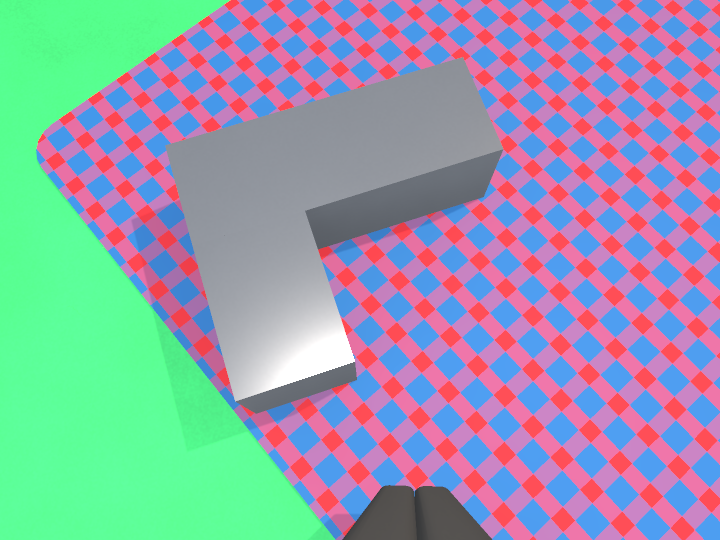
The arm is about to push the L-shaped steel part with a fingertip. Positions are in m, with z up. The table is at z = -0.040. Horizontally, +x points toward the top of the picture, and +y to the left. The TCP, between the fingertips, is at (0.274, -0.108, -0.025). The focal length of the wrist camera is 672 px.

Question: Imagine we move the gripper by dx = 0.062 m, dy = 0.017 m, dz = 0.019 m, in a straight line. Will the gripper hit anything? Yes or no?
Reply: Yes

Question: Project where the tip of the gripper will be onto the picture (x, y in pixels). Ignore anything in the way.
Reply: (332, 201)

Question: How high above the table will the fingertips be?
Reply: 0.034 m

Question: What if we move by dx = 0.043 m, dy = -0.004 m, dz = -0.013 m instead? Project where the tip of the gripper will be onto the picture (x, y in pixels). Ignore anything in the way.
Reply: (419, 322)

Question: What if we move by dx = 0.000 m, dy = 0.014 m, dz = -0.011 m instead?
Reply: (351, 502)
